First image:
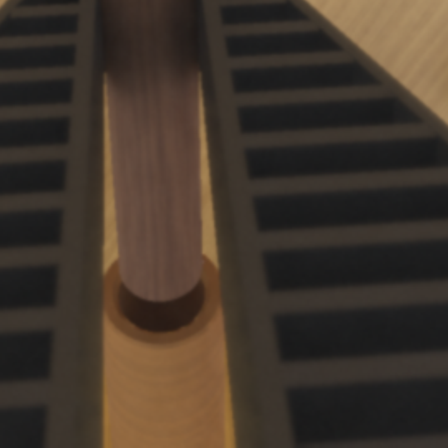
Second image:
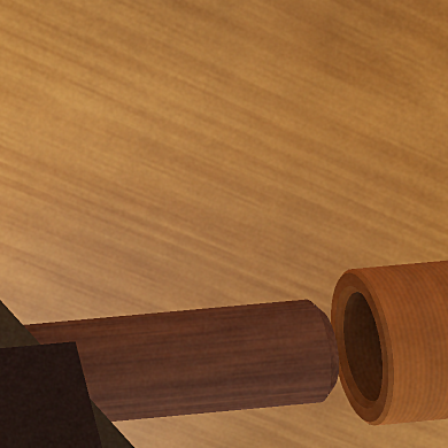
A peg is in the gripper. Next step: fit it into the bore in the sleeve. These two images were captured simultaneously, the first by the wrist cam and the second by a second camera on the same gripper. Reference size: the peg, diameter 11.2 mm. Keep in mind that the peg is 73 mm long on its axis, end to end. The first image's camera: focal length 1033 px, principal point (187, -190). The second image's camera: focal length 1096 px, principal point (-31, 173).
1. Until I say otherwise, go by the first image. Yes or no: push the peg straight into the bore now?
Yes. It's lined up and straight, so push it straight in.
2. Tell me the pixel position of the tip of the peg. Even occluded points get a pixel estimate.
(161, 271)
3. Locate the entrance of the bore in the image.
(161, 290)
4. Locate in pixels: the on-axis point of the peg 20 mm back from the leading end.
(156, 161)
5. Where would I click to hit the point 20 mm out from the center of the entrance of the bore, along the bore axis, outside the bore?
(156, 182)
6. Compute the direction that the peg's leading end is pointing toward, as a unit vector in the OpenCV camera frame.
[0.02, 0.89, 0.45]
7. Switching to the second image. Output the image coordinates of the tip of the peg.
(324, 349)
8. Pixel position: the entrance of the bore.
(357, 346)
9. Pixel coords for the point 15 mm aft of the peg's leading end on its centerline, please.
(188, 361)
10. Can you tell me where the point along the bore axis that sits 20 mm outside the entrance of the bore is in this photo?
(176, 363)
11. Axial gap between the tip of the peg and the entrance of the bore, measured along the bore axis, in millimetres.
4 mm
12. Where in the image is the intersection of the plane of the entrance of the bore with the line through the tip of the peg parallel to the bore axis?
(358, 346)
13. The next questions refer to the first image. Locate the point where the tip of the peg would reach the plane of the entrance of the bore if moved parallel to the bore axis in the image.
(162, 290)
